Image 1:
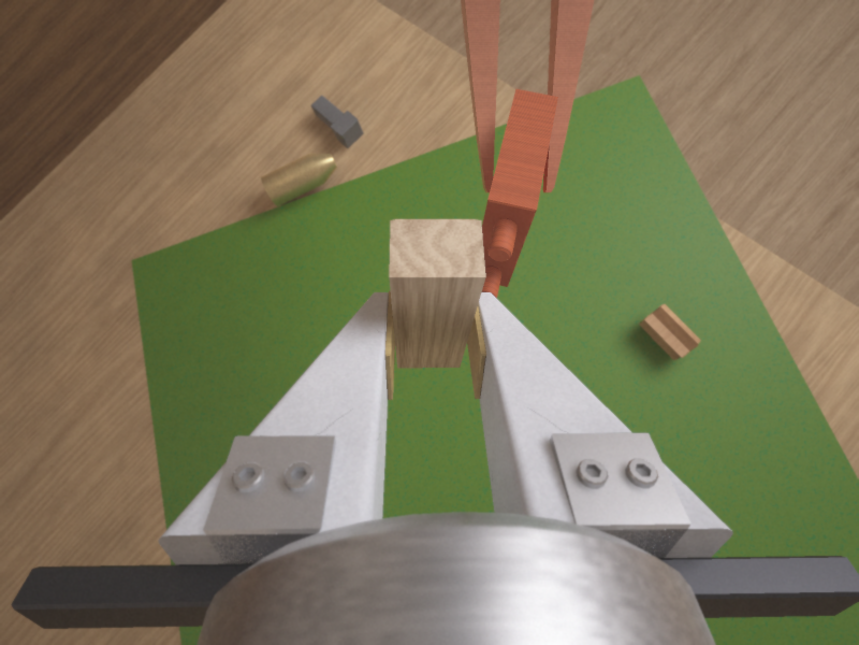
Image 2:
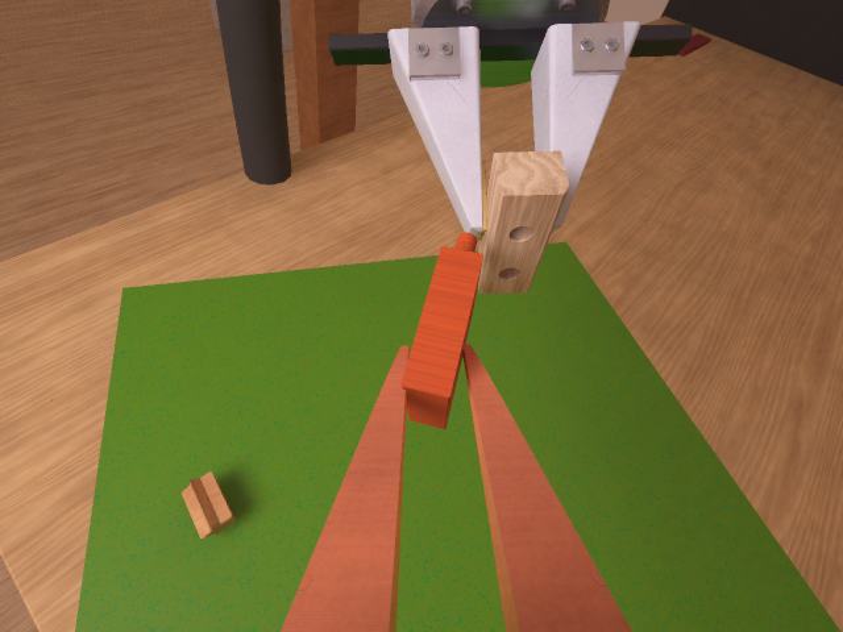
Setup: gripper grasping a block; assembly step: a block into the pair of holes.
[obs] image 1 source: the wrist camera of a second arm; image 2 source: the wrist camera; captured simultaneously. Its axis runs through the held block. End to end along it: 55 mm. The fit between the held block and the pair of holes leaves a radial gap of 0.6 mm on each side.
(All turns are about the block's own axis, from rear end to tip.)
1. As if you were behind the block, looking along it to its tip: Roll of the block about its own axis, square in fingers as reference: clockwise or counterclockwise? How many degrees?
0 deg
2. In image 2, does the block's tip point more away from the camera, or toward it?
away
